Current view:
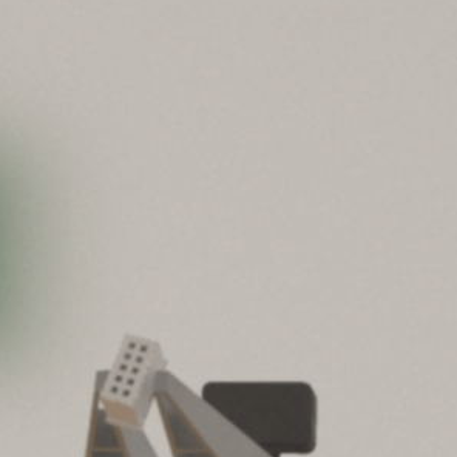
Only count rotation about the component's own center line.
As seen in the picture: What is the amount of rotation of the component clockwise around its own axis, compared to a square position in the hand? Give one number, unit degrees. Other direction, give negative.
15
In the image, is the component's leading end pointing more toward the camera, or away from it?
Toward
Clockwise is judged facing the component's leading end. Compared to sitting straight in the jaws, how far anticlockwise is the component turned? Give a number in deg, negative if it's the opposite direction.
-15
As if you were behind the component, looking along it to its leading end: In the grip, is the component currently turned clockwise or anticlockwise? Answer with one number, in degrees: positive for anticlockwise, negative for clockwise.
15
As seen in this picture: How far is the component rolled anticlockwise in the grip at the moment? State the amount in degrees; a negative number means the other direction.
-15
